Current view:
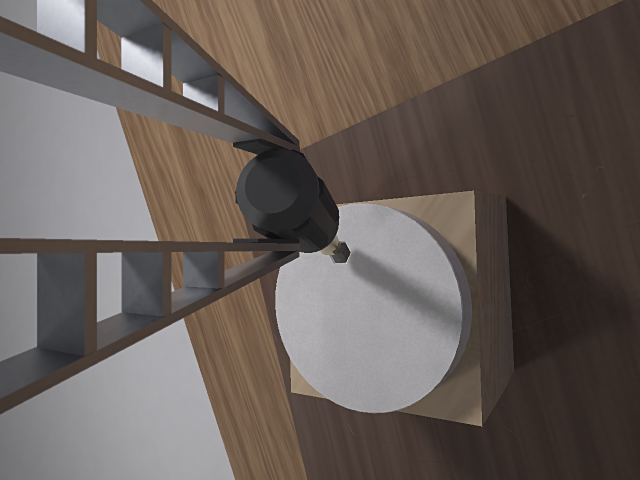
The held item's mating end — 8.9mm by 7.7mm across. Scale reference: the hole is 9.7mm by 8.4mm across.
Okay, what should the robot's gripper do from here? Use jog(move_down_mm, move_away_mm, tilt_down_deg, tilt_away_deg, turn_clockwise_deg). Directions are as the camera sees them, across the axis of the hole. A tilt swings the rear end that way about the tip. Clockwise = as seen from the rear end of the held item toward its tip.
jog(3.1, 0.2, 8, 23, -2)
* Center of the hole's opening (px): (339, 252)
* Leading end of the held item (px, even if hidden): (330, 245)
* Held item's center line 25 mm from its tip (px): (319, 234)
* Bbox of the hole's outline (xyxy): [330, 242, 349, 263]
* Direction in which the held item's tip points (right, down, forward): [0.16, 0.14, 0.98]
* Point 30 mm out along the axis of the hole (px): (296, 253)
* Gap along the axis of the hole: 7.6 mm
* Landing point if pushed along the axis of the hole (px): (340, 245)
